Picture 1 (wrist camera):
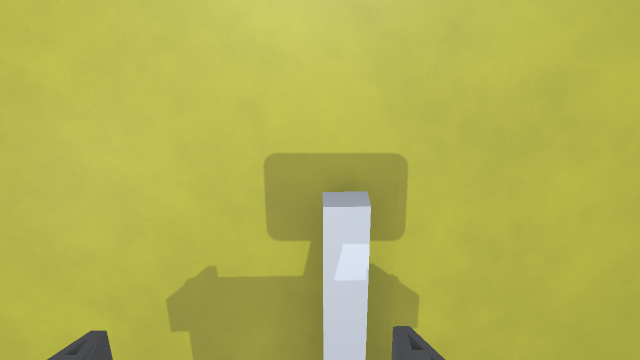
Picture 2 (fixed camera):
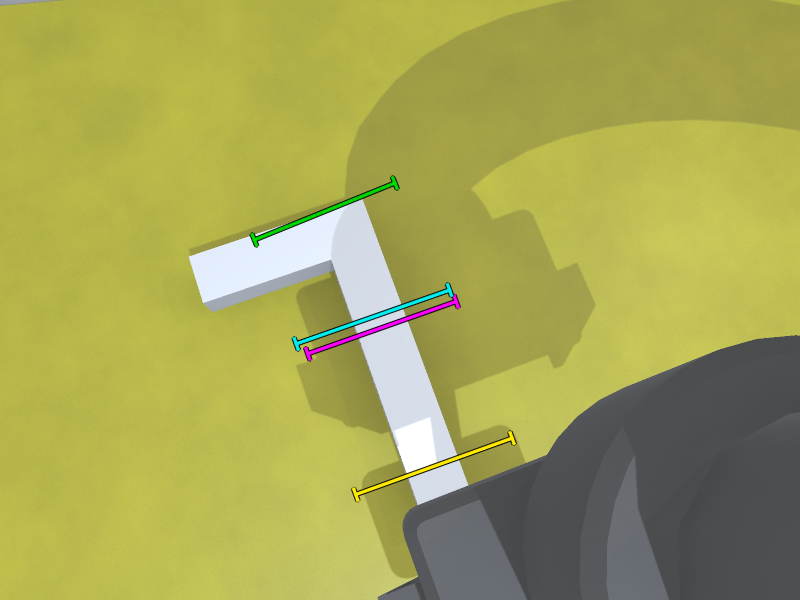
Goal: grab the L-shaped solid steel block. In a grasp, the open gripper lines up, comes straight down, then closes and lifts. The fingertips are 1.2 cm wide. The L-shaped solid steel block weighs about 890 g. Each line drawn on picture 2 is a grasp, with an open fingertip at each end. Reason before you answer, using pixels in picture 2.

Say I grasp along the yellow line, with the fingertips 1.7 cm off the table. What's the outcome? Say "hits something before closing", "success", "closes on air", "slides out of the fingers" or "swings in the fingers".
Open fingertips: [355, 494] and [512, 438]
Way in: clear.
The fingers overlap it by 0.4 cm from their tips.
Width at the pads: 2.4 cm
Once gripped, the pads press on it head-on.
Weight: about 890 g
Center of mass: [353, 329], 7.7 cm horizontally from the middle of where it's gripped
That's more twist than the pads can resist.
Answer: swings in the fingers
